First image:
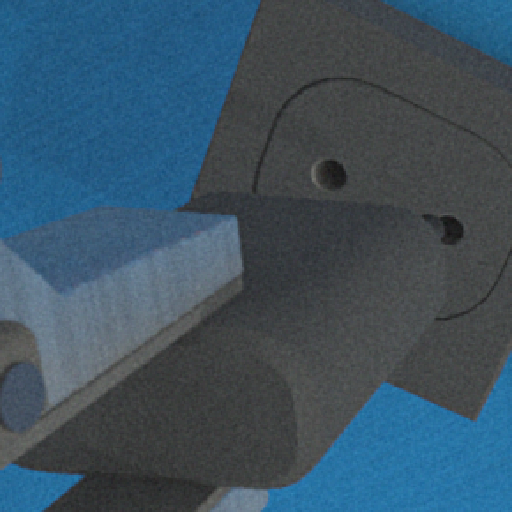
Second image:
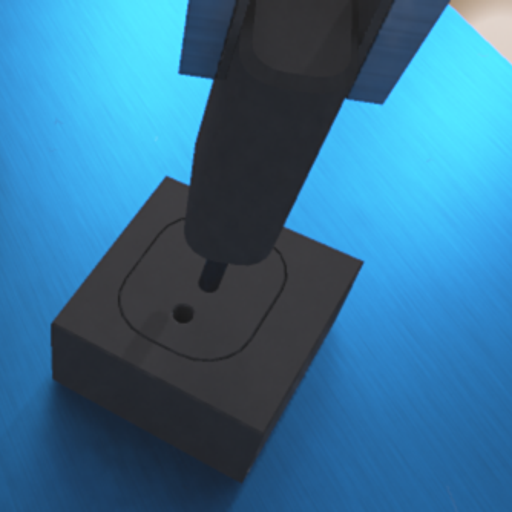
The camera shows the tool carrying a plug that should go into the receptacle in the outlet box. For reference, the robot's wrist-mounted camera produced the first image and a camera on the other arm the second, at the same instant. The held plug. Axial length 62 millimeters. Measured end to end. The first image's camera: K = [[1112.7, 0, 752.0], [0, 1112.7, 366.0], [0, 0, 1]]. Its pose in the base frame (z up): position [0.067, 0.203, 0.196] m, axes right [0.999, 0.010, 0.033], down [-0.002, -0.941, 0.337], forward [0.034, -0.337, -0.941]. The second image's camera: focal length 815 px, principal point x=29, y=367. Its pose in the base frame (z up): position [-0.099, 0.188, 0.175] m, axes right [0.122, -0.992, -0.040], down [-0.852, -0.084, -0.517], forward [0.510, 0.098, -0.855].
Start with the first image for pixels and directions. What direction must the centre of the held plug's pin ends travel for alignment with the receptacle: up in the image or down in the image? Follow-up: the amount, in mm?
0.1 mm up

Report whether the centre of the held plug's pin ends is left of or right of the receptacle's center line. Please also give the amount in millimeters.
0.1 mm left

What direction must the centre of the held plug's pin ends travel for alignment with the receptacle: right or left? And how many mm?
0.1 mm right

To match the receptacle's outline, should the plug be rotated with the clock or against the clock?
with

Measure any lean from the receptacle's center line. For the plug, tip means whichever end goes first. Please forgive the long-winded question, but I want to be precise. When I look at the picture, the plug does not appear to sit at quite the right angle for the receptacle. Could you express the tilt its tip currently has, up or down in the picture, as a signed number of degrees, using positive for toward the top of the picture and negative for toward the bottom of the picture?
+4°

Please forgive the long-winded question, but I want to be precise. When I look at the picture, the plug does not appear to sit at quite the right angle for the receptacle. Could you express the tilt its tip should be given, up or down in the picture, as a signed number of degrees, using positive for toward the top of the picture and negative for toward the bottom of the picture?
-4°

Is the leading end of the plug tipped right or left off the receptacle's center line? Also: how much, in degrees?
4° right

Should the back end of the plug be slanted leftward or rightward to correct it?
It should be slanted rightward.
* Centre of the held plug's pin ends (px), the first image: x=364, y=222
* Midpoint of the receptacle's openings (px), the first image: x=389, y=203
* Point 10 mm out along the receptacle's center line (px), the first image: x=370, y=217
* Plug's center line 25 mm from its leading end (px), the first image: x=293, y=279
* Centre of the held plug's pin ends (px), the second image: x=211, y=248
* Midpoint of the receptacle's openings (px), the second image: x=203, y=284
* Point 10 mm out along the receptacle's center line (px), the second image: x=209, y=256
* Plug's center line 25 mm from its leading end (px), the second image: x=241, y=169
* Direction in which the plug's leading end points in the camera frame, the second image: [-0.02, 0.46, 0.89]
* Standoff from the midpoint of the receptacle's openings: 12.8 mm
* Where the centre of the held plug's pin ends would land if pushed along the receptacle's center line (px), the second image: x=203, y=284
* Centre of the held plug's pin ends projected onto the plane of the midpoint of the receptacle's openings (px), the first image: x=388, y=204

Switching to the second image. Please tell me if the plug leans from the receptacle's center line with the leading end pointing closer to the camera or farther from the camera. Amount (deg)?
3° farther

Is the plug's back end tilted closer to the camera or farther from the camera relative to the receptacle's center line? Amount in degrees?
3° closer

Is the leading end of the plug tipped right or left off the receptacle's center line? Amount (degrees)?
4° left
